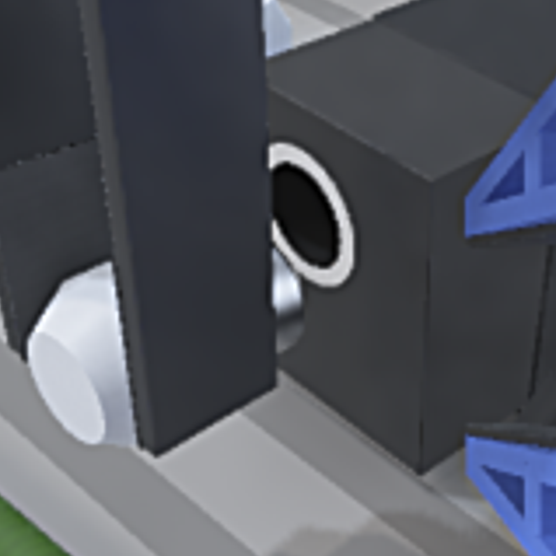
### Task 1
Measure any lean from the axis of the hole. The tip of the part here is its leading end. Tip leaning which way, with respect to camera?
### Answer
Away from the camera.
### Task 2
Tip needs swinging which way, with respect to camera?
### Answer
Toward the camera.
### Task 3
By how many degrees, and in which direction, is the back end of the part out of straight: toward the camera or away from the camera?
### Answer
5°, toward the camera
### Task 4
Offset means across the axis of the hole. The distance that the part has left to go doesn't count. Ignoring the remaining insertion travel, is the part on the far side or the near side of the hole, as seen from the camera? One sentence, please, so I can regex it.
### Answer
It is on the near side.
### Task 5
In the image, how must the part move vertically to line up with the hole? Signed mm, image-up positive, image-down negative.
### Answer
+6.7 mm
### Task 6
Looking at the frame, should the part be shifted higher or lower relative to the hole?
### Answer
Higher
